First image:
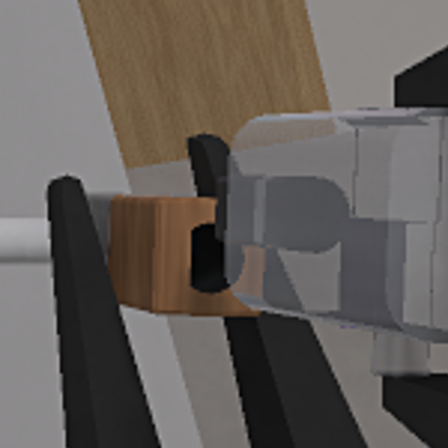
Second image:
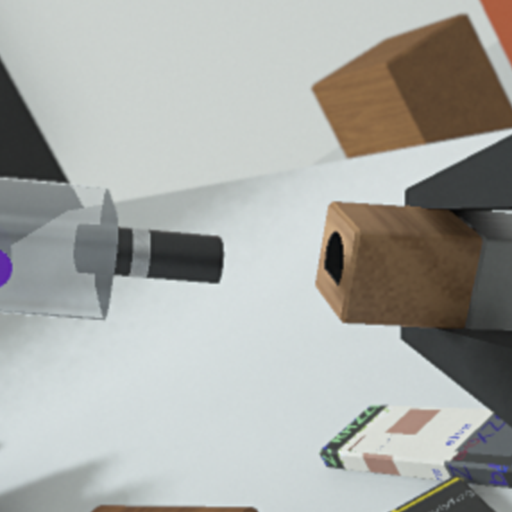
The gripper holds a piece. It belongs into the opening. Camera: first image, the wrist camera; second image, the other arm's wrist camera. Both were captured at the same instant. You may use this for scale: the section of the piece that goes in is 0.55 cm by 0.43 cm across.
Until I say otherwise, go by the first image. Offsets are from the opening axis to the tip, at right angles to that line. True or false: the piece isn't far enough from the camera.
True

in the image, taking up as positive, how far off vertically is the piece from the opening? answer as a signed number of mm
+4.2 mm

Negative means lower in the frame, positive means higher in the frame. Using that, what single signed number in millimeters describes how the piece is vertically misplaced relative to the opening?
+4.2 mm

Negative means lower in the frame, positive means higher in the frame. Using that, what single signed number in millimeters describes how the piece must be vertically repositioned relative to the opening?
-4.2 mm

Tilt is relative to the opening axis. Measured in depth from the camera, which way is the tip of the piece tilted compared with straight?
Toward the camera

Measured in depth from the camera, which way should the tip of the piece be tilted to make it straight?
Away from the camera
